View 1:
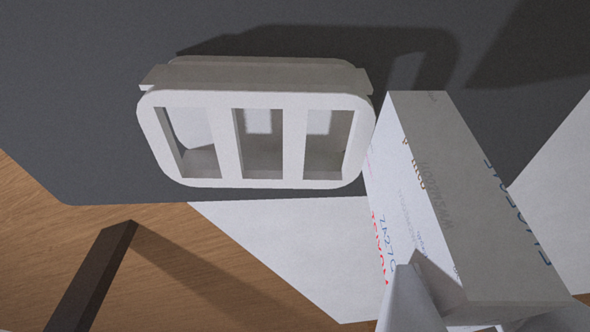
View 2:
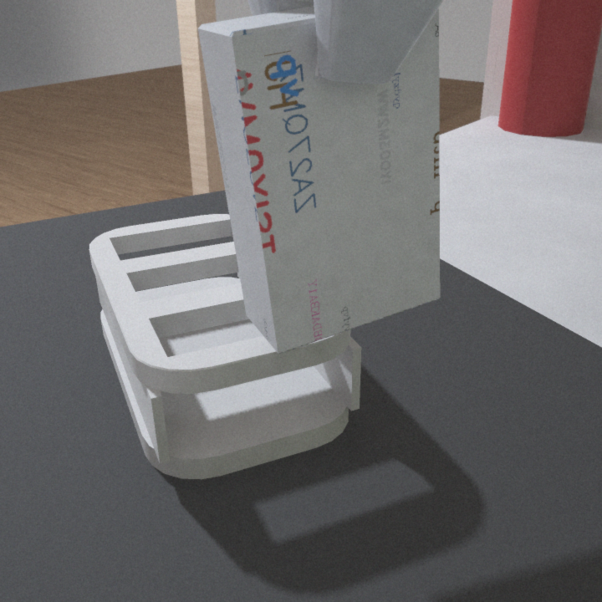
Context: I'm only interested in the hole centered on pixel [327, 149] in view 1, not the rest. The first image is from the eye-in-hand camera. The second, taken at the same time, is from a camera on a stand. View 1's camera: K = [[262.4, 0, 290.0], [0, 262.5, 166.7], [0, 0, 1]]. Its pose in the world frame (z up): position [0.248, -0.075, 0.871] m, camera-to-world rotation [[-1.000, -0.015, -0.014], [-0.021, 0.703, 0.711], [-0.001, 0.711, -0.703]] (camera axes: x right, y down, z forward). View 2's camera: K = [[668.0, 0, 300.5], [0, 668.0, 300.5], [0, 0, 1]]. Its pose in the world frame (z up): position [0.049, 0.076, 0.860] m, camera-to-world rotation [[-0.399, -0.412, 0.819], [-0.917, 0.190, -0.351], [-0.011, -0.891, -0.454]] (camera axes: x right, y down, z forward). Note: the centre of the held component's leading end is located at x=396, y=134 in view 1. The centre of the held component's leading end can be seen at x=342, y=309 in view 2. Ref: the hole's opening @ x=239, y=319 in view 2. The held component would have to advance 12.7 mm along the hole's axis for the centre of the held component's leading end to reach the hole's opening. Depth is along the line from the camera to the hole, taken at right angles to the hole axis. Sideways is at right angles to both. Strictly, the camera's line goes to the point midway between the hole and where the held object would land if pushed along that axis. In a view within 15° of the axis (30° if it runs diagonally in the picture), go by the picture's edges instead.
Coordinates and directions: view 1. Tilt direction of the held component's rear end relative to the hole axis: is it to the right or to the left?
Left

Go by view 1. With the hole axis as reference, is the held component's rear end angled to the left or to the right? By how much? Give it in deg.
Left, 2.3 degrees

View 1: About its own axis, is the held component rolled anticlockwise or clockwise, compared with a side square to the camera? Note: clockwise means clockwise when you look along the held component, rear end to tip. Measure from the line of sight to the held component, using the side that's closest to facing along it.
Clockwise

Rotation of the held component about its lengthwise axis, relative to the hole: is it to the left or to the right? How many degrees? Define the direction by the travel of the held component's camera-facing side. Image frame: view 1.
Left, 1.2 degrees

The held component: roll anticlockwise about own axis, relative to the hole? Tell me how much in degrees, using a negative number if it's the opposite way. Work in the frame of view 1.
1.2

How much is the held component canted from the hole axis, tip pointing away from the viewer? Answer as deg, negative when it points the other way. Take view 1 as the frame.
-5.4

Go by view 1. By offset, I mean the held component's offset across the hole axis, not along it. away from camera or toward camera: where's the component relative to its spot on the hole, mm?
toward camera, 8 mm

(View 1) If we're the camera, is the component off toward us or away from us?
toward us

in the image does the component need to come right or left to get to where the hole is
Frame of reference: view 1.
left

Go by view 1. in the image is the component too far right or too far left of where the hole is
too far right
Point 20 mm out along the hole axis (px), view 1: x=331, y=175
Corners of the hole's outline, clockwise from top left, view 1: x=308, y=109, x=359, y=110, x=342, y=180, x=302, y=179
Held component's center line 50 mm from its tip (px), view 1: x=432, y=234
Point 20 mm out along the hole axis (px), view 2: x=235, y=260
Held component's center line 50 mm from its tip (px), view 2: x=327, y=131
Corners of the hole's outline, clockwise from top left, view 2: x=148, y=318, x=299, y=288, x=331, y=320, x=167, y=357
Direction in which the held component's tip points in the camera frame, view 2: [0.10, 0.87, 0.49]
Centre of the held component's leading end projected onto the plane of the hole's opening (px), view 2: x=341, y=348
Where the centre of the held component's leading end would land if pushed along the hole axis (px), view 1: x=389, y=118
